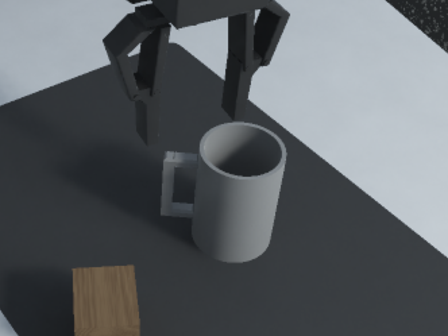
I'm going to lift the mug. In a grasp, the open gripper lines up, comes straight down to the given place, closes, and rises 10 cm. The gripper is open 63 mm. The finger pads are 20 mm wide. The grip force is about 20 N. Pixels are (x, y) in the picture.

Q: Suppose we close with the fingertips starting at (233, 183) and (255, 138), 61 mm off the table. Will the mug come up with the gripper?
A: Yes
